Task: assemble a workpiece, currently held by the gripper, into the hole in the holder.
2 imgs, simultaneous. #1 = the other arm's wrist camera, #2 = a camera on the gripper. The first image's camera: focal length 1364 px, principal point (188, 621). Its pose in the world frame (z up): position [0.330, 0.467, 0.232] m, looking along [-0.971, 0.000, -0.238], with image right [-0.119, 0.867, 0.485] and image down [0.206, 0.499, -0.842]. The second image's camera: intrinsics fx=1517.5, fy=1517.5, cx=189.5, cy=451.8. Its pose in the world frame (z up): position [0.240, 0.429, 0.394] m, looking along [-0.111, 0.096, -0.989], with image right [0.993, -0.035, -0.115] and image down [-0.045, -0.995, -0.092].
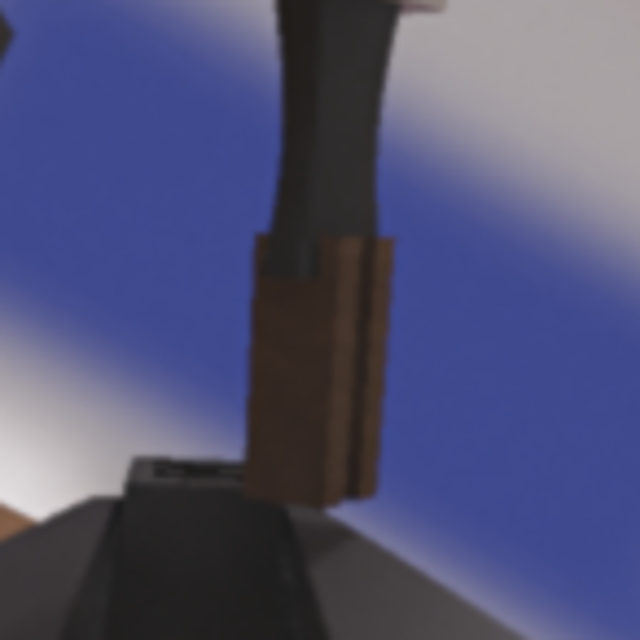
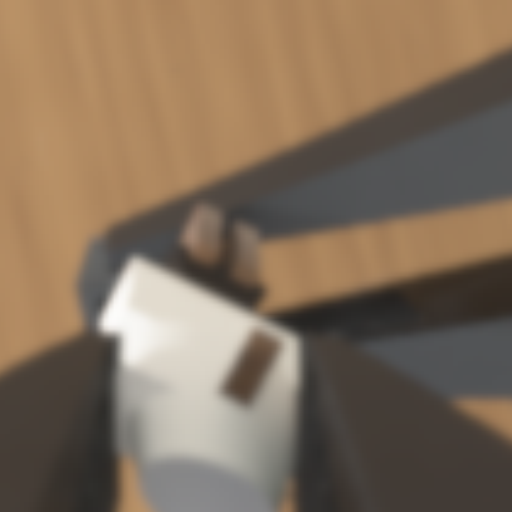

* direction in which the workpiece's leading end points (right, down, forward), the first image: [-0.03, 0.96, 0.28]
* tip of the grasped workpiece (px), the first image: (310, 497)
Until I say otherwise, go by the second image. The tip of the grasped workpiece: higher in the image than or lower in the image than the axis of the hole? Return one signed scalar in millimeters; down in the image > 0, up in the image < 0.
-10.3
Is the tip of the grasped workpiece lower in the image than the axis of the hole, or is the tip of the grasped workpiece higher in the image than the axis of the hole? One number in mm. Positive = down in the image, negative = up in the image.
-10.3
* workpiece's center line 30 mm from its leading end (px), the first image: (334, 86)
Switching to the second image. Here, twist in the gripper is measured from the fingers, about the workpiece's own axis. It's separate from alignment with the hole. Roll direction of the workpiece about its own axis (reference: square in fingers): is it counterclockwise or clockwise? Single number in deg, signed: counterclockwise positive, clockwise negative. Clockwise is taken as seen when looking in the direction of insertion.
-26
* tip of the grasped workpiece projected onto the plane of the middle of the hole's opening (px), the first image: (310, 499)
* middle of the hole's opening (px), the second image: (138, 327)
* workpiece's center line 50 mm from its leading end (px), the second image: (210, 380)
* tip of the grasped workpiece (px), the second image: (214, 244)
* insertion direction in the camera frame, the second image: [0.01, -0.36, 0.93]
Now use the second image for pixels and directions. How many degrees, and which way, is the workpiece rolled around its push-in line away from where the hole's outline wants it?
38° clockwise.
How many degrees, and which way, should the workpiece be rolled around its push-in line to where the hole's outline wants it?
38° counterclockwise.
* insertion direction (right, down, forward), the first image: [-0.04, 0.96, 0.29]
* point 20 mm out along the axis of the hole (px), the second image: (130, 380)
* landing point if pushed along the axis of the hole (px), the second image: (214, 244)
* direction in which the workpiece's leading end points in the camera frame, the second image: [0.02, -0.36, 0.93]
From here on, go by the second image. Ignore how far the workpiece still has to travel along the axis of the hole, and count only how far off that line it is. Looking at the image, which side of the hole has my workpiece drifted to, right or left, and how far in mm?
Right, 9.1 mm
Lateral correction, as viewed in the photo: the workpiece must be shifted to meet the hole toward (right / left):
Left
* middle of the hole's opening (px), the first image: (203, 470)
